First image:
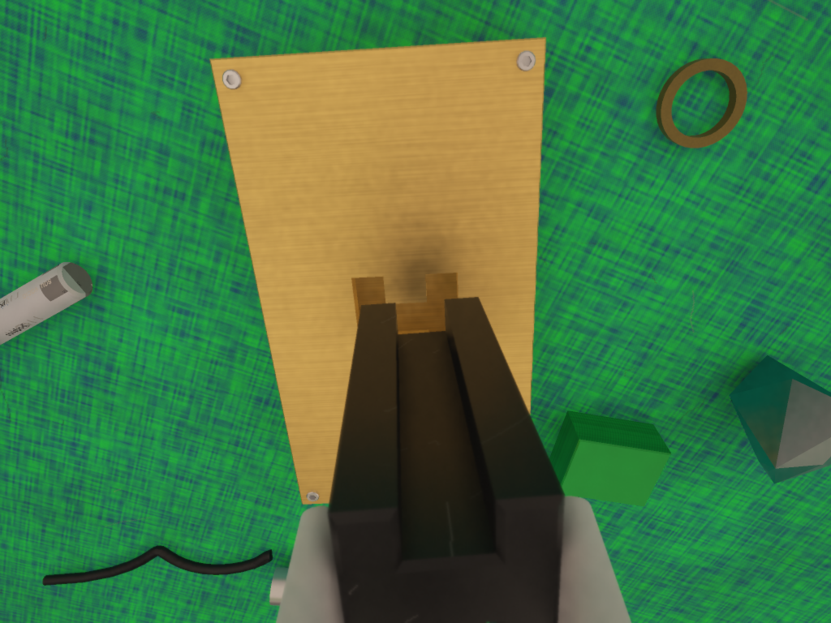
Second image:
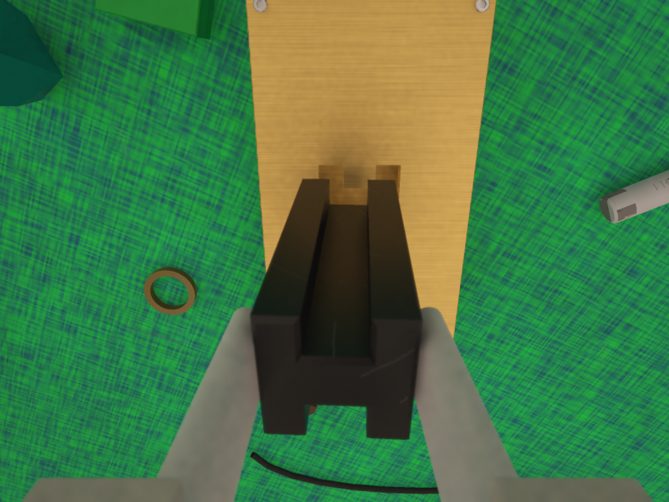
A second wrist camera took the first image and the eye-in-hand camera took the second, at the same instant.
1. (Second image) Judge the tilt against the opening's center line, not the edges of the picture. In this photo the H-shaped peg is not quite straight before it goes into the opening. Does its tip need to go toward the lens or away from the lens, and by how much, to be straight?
Away from the lens, 4°
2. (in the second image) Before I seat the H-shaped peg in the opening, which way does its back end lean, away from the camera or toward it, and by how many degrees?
Away from the camera, by 4 degrees.
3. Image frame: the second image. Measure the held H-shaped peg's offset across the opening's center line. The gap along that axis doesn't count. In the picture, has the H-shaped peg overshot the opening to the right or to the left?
It has overshot to the left.
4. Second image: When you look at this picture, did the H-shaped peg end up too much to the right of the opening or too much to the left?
left
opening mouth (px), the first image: (407, 322)
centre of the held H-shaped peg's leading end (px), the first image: (423, 352)
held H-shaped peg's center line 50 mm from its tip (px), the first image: (434, 449)
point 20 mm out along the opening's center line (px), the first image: (406, 352)
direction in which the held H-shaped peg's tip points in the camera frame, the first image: [-0.04, -0.37, 0.93]
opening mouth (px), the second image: (358, 204)
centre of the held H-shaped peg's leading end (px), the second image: (348, 220)
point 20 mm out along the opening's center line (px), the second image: (361, 219)
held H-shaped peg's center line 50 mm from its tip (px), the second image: (342, 288)
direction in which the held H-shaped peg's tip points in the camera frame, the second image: [0.05, -0.47, 0.88]
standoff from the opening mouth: 0.0208 m
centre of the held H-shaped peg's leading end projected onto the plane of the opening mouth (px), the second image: (347, 204)
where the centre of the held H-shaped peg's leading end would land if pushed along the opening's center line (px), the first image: (422, 321)
